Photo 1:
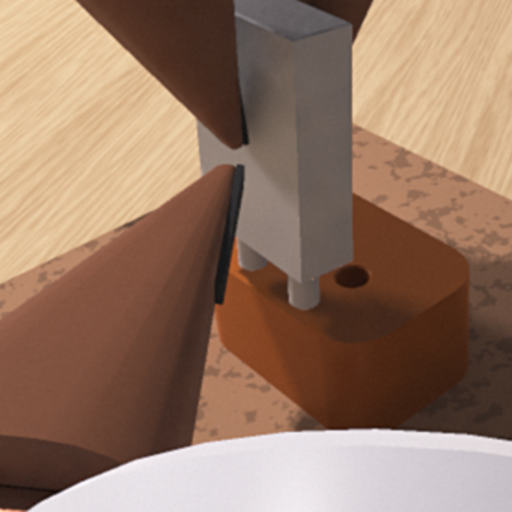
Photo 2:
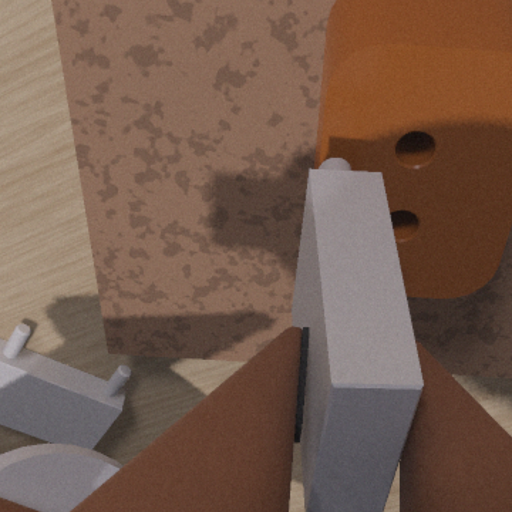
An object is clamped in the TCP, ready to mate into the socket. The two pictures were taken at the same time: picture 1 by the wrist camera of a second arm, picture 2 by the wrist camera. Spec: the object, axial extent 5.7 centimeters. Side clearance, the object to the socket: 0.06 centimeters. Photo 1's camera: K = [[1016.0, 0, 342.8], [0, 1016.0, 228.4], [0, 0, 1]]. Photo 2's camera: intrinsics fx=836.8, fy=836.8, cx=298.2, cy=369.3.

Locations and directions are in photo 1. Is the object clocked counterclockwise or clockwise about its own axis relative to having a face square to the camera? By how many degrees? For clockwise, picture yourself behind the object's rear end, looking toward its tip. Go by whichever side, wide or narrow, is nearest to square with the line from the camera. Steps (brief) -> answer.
Across its tip, its midline runs from (266, 288) to (289, 277)
Square to the camera, that would run from (263, 283) to (292, 282)
So it's rolled about 34° counterclockwise
Answer: Counterclockwise, 34°
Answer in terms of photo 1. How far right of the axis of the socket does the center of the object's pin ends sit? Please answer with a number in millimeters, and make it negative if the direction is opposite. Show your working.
Tip at (278, 282), socket at (325, 258)
Gap along the axis ≈ 3.4 mm
Pushed straight in, it lands at (280, 296)
Its miss has a component of 49.4 px left
Scale that way ≈ 4.87 px/mm
Offset = 49.4 / 4.87 = 10.1 mm
Answer: -10.1
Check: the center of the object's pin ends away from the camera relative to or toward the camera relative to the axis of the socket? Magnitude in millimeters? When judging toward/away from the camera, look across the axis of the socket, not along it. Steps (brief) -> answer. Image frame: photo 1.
Photo 1: tip at (278, 282), socket at (325, 258)
Photo 2: tip at (328, 208), socket at (407, 189)
Let g be the gap along the axis, d the offset away from photo 1's camera, and s the offset to the right in photo 1
s ≈ -10.1 mm
In photo 1 it looks -3.8 mm out along the axis: 0.81 g + 0.59 d + 0.02 s = -3.8
In photo 2 it looks 1.6 mm out along the axis: 0.59 g - 0.53 d + 0.61 s = 1.6
Solving: g = 3.4 mm, d = -10.8 mm
Answer: Toward, 10.8 mm
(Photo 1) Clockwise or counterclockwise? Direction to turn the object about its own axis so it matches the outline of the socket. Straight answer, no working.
Counterclockwise
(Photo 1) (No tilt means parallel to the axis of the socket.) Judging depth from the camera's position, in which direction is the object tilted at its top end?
Away from the camera's position
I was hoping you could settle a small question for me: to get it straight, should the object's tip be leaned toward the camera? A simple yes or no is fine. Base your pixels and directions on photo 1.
No
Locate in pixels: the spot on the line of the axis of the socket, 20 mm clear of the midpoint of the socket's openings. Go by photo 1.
(317, 178)
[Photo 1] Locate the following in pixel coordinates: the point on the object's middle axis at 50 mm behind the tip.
(266, 44)
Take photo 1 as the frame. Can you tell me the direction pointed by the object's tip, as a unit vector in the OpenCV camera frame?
[0.01, 0.85, 0.52]
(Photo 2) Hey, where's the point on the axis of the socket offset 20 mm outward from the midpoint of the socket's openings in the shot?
(414, 260)
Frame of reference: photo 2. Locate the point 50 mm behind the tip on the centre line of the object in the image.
(354, 420)
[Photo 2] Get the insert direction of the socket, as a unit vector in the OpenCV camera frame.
[0.03, -0.75, 0.67]
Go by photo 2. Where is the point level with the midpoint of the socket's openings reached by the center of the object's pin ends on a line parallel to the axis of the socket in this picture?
(328, 197)
